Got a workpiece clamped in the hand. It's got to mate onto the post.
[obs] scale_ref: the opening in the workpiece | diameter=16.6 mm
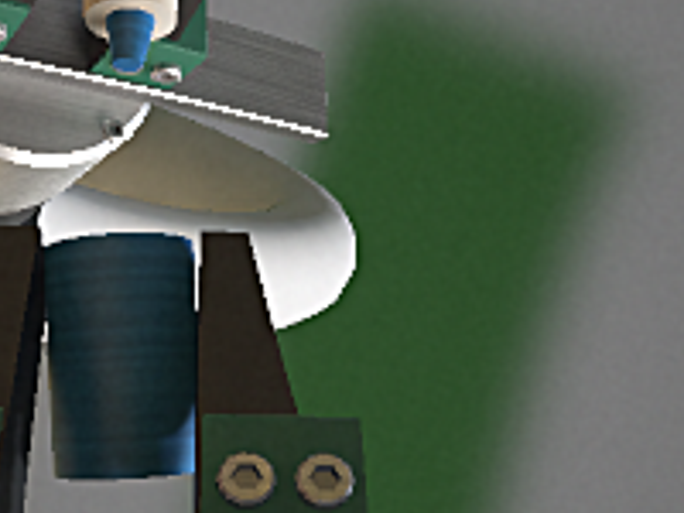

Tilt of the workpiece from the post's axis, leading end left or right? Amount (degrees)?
Left, 5 degrees
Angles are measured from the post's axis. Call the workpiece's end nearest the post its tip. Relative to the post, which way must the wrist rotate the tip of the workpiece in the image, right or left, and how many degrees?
Right, 5 degrees
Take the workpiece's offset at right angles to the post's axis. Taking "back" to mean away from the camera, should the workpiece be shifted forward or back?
back
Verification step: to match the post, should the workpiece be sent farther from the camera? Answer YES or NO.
YES
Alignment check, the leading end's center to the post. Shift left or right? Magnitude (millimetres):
Right, 0.2 mm
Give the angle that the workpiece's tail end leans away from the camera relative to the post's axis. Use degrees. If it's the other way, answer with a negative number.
+7
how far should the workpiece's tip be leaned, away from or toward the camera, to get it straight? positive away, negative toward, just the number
+7°
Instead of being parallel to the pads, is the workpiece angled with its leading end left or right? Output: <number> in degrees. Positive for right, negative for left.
-5
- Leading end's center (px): x=118, y=245
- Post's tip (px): x=127, y=64
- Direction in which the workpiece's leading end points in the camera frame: [-0.06, -0.99, 0.10]
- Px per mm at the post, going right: 6.8
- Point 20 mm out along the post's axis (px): x=121, y=192
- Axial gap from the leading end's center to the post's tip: 28.3 mm
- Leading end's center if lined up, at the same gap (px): x=119, y=249
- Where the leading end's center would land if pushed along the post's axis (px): x=126, y=59
